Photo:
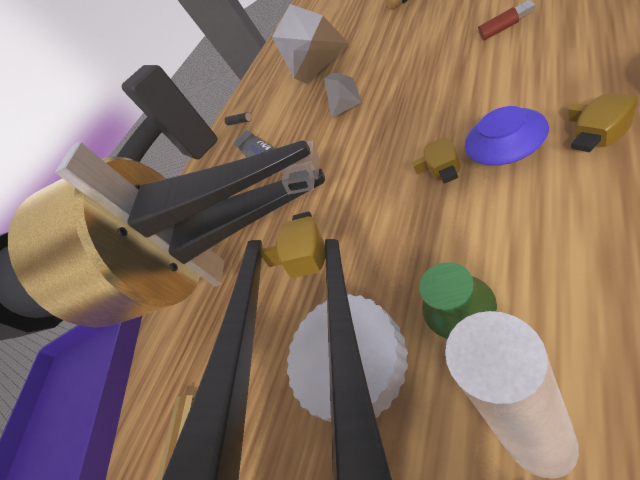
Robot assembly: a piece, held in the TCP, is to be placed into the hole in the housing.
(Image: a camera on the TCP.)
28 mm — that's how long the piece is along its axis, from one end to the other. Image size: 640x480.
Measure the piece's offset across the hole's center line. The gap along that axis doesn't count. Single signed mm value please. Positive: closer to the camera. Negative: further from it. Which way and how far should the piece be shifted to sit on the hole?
1

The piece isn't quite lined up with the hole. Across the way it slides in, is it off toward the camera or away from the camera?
away

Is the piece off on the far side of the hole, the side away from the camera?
Yes

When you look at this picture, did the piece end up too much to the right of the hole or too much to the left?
right

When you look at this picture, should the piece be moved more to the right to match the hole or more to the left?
left

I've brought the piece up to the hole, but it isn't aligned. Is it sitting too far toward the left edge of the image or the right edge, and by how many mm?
The right edge, 3 mm

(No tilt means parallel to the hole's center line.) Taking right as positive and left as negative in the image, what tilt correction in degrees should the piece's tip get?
2°

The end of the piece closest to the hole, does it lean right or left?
It leans left.

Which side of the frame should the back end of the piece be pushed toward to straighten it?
Left

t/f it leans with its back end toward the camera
true

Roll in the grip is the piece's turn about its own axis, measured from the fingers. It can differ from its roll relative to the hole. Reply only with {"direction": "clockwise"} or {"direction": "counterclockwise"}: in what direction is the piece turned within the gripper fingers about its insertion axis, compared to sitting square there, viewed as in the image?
{"direction": "counterclockwise"}
